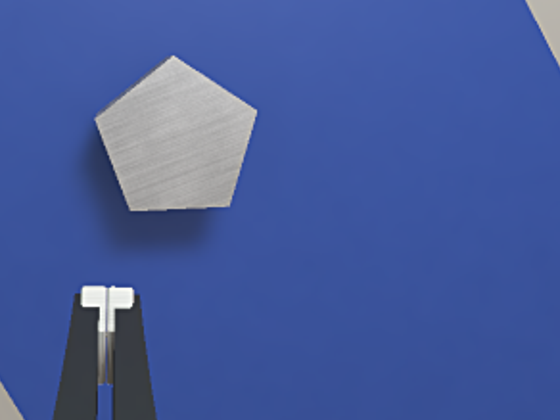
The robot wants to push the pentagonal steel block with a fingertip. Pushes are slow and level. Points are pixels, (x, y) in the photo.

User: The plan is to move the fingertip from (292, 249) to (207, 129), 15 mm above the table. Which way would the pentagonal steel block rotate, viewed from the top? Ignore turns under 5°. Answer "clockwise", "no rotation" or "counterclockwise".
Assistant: counterclockwise
